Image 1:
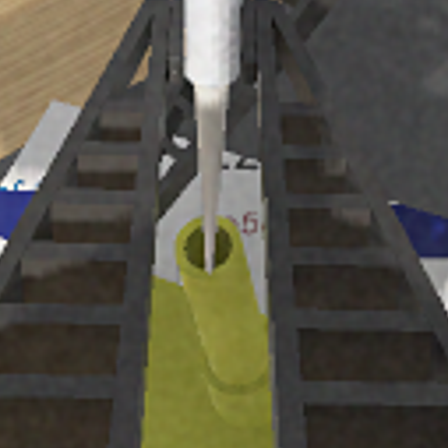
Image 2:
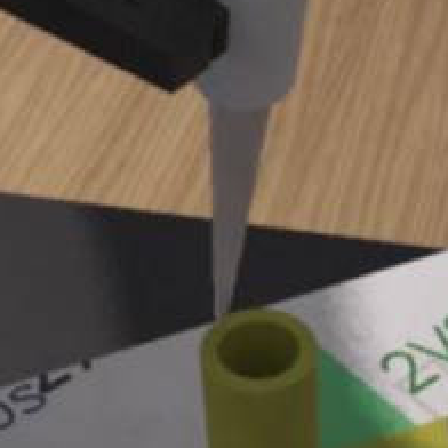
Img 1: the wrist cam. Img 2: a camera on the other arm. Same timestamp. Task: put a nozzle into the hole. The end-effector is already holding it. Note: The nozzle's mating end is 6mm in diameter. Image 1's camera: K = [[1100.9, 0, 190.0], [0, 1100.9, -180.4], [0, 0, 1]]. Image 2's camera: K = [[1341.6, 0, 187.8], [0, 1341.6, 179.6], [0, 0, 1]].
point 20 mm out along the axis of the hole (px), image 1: [191, 187]

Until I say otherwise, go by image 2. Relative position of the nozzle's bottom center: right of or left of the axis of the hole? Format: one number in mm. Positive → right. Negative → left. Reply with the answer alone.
-4

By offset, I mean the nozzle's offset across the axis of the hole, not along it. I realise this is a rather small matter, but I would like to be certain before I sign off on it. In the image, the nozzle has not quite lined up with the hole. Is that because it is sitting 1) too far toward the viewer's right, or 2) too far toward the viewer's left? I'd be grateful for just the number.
2
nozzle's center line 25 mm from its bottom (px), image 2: [231, 194]
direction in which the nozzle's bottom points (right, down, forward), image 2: [-0.02, 0.57, 0.82]
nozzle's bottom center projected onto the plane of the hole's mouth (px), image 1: [210, 273]
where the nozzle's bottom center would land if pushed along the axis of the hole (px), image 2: [221, 328]
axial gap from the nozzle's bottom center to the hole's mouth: 1 mm
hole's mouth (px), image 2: [258, 349]
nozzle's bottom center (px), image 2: [220, 320]

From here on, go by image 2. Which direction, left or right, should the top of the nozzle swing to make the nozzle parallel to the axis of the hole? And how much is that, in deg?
5° left

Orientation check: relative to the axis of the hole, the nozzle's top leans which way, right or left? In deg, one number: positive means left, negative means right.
-5

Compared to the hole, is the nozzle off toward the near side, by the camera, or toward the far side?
Toward the far side, 4 mm.

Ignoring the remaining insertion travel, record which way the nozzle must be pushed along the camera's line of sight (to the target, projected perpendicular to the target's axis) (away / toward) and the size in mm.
Toward, 4 mm
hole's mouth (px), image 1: [208, 246]
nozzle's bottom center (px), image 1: [209, 270]
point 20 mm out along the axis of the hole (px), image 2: [251, 206]

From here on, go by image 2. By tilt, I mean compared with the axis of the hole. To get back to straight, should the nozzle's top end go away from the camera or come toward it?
Away

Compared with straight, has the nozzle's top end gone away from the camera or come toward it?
Toward
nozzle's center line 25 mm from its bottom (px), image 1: [210, 161]

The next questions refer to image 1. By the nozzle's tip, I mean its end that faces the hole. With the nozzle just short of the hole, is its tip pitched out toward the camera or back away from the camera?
Out toward the camera
